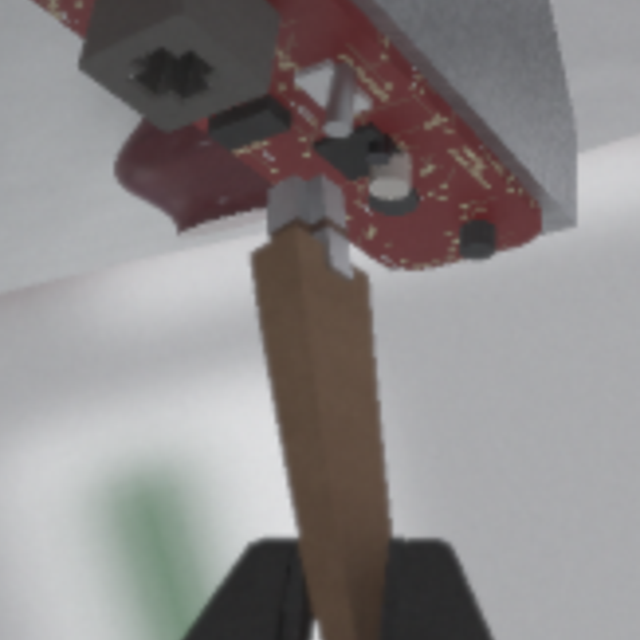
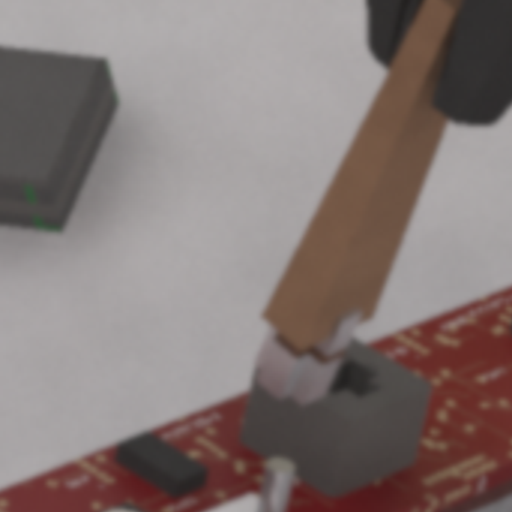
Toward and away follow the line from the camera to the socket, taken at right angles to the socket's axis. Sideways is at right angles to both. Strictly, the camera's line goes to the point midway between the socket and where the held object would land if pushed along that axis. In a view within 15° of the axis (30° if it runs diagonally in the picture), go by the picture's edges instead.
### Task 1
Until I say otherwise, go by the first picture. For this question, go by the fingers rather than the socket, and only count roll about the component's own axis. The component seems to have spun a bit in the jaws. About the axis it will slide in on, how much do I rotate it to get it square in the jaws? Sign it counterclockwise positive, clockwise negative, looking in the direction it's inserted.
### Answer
-22°
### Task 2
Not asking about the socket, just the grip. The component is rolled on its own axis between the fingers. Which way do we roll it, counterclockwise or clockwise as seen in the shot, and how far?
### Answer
Clockwise, 22°
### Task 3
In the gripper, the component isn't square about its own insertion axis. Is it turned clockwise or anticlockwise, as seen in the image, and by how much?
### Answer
anticlockwise, 22°
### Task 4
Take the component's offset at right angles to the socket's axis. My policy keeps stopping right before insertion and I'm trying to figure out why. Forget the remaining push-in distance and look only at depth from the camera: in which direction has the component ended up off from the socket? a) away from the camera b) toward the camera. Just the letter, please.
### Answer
a
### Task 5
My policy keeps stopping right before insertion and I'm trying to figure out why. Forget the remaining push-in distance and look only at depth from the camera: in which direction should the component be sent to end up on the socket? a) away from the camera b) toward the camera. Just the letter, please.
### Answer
b
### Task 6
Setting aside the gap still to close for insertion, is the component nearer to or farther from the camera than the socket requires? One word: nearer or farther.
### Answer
farther
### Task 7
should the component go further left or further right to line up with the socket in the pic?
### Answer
further left
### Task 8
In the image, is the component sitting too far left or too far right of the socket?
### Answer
Right
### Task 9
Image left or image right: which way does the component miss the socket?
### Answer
Image right
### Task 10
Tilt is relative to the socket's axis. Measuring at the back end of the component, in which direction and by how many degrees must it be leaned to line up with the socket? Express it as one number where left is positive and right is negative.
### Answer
+8°
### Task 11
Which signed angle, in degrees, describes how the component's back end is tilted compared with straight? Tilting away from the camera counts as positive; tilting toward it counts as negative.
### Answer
-9°
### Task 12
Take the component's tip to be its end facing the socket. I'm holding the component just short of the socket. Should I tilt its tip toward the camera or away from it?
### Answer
Toward the camera.
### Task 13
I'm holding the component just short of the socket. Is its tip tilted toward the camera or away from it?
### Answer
Away from the camera.
